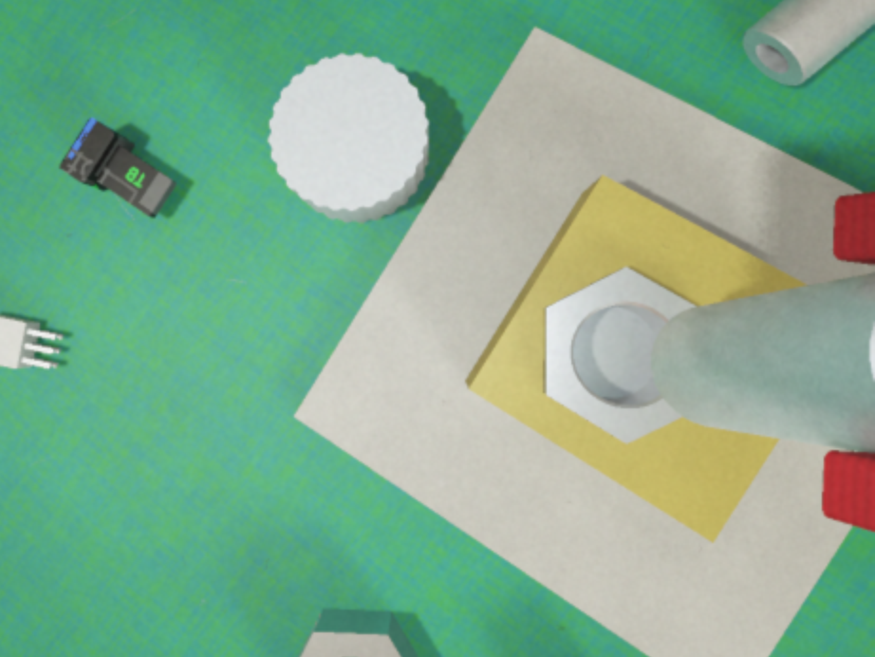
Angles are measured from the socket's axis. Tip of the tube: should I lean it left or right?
Right.
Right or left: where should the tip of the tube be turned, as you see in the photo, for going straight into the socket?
right
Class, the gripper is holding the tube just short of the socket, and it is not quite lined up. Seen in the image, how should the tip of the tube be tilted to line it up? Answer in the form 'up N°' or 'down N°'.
up 3°
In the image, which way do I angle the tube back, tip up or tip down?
Tip up
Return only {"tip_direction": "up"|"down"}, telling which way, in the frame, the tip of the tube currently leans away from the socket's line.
{"tip_direction": "down"}
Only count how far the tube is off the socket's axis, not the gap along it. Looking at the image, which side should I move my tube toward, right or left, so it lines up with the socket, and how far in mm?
Left, 1.5 mm
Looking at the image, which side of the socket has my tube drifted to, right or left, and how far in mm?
Right, 1.5 mm
